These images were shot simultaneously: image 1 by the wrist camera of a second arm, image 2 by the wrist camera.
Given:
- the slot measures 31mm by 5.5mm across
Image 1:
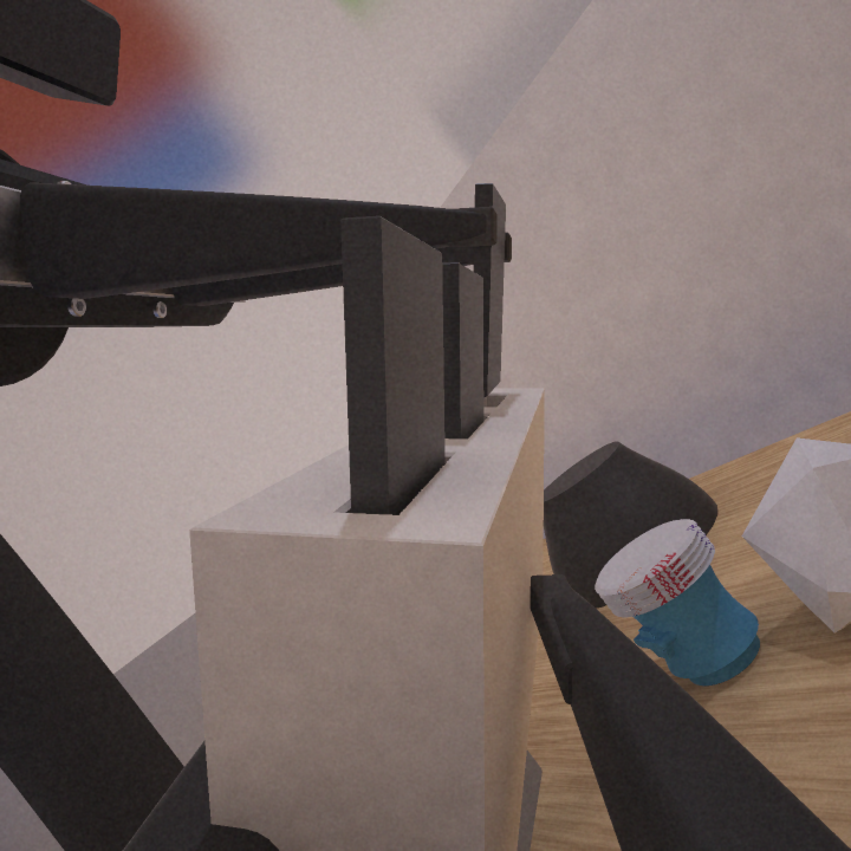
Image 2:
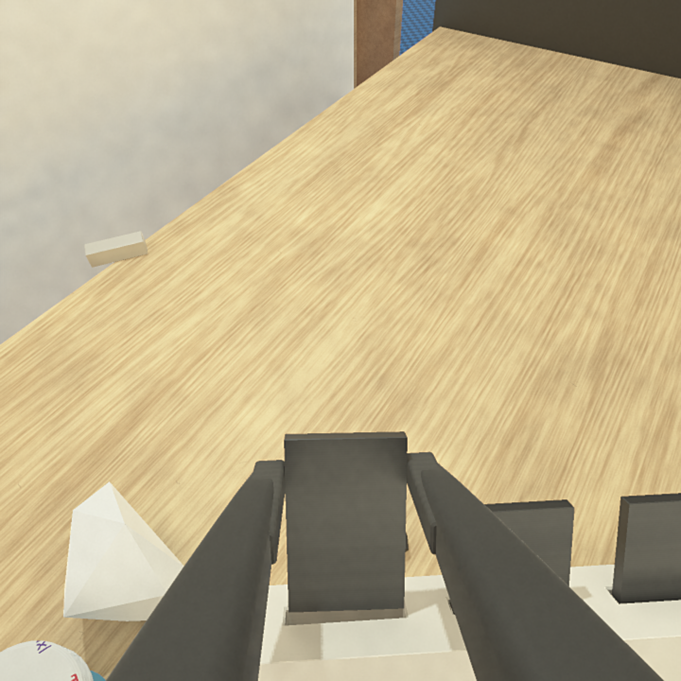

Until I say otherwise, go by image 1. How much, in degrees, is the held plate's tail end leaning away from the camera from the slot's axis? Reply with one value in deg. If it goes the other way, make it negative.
-2
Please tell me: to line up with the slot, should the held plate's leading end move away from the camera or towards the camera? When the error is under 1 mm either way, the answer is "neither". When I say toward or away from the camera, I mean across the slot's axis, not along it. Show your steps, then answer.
Image 1: leading end at (486, 388), slot at (490, 399)
Image 2: leading end at (346, 605), slot at (345, 612)
Let g be the gap along the axis, d the offset away from image 1's camera, and s the offset to the right in image 1
s ≈ -1.0 mm
In image 1 it looks 2.6 mm out along the axis: 0.99 g + 0.11 d = 2.6
In image 2 it looks 0.4 mm across the axis (right is positive): -0.99 d - 0.14 s = 0.4
Solving: g = 2.7 mm, d = -0.3 mm
Answer: neither
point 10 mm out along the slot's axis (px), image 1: (490, 359)
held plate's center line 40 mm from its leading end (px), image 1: (491, 221)
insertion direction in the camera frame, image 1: [0.02, 0.99, 0.15]
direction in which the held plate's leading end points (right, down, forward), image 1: [-0.01, 0.98, 0.19]
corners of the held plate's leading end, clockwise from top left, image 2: (289, 602), (401, 598), (404, 609), (288, 613)
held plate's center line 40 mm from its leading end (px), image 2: (345, 459)
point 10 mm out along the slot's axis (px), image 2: (343, 578)
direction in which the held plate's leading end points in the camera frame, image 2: [0.01, 0.98, 0.18]
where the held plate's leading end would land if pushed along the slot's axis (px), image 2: (346, 614)
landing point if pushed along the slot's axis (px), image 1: (486, 399)
